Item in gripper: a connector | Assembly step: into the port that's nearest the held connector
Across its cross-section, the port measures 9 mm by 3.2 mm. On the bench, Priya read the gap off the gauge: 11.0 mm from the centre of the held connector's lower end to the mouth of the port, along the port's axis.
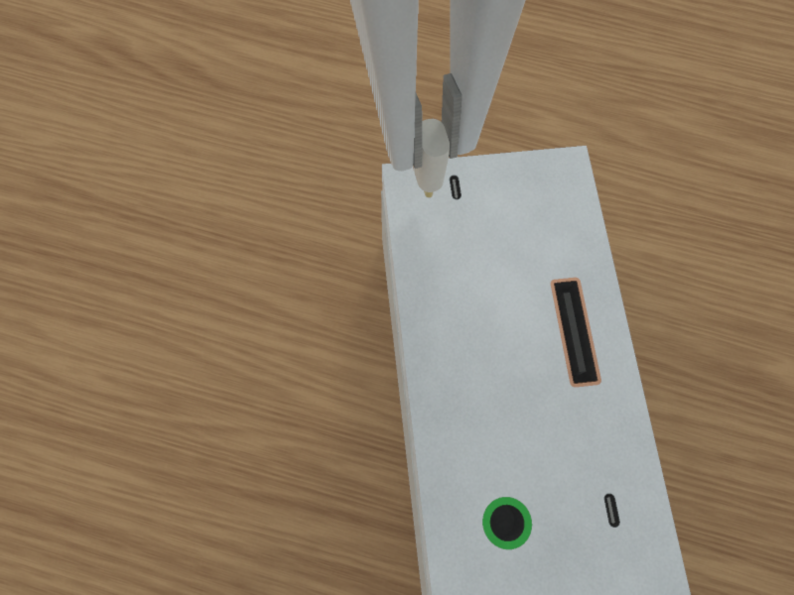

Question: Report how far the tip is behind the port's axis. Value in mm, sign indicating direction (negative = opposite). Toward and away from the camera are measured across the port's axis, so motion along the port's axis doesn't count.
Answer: -7.2

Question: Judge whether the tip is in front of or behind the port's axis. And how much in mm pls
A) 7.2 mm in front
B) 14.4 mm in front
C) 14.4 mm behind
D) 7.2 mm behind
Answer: A

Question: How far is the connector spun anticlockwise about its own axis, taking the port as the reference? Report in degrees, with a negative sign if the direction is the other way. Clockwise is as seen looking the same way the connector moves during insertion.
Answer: 8

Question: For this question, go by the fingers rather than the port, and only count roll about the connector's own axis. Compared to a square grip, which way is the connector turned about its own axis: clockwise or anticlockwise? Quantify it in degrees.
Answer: 3 deg clockwise

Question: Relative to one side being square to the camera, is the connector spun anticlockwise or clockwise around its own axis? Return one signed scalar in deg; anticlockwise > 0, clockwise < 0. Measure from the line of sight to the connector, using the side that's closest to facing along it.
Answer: 23

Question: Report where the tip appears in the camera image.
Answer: [426, 186]

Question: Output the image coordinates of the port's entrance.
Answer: [455, 187]

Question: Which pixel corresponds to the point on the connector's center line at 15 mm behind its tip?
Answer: [430, 160]

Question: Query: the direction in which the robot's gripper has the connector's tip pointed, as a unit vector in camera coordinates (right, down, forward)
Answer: [-0.03, 0.29, 0.96]

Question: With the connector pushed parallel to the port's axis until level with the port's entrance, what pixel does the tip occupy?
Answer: [424, 202]

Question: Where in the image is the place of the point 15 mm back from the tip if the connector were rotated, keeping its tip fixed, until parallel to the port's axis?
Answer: [429, 160]
